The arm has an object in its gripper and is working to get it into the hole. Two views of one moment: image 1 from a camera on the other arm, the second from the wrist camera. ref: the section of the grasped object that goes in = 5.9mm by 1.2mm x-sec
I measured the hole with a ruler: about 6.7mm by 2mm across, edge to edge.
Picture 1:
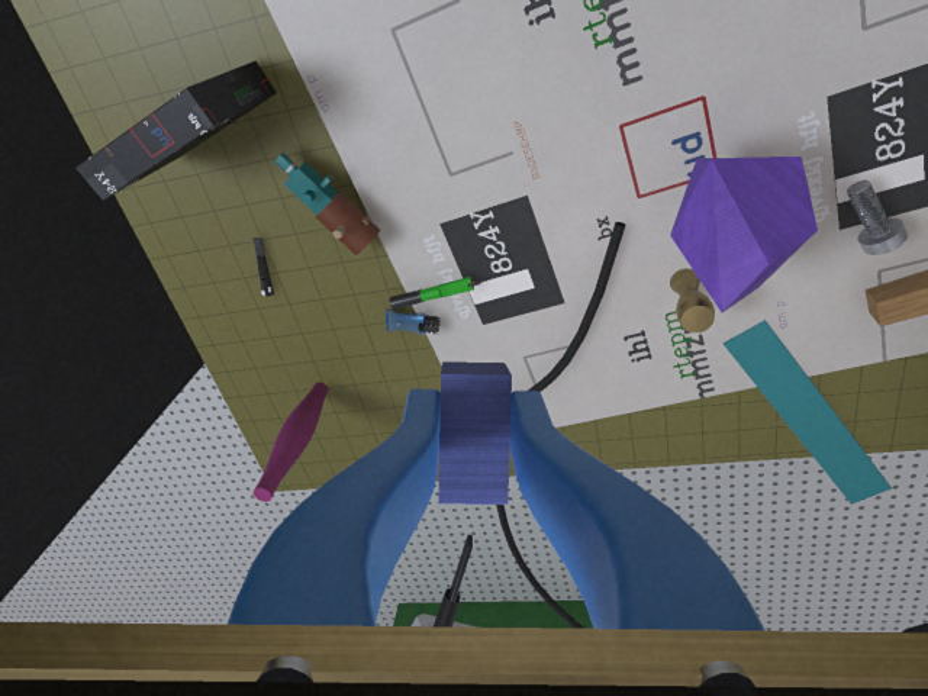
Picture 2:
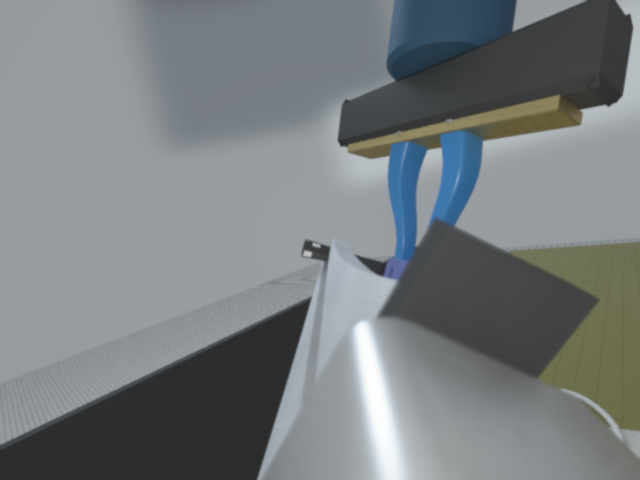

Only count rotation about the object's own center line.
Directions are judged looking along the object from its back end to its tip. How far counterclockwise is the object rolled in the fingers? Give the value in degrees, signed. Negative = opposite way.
21
